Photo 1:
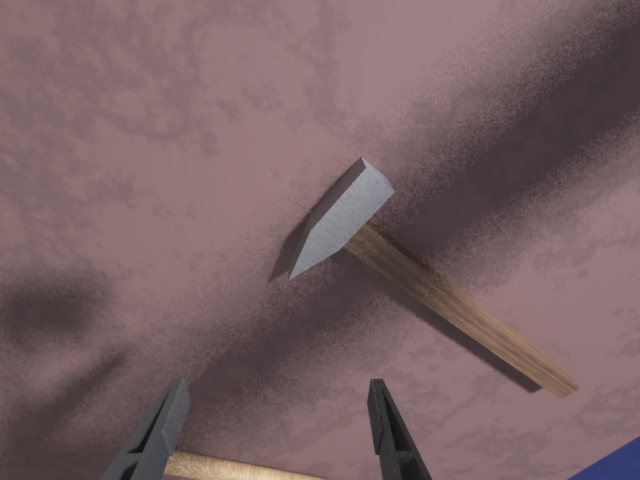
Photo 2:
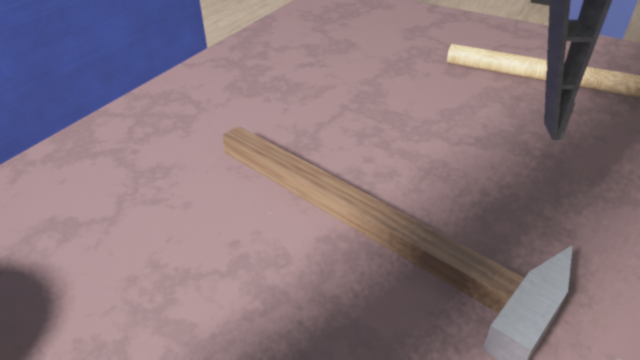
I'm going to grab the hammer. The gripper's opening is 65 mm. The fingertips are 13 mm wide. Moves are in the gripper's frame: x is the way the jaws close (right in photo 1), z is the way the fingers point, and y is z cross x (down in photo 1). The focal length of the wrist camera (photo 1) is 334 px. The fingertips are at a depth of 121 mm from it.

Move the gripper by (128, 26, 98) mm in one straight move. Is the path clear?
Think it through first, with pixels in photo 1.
Path of the gripper's tip: (279, 390) to (484, 287)
Height above the table: 102 mm to 5 mm
After 147 mm, a finger hits the hammer at (424, 284).
Answer: No

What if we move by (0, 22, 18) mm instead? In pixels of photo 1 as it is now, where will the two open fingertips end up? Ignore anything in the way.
(209, 387) and (357, 387)

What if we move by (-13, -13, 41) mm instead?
(184, 290) and (330, 291)
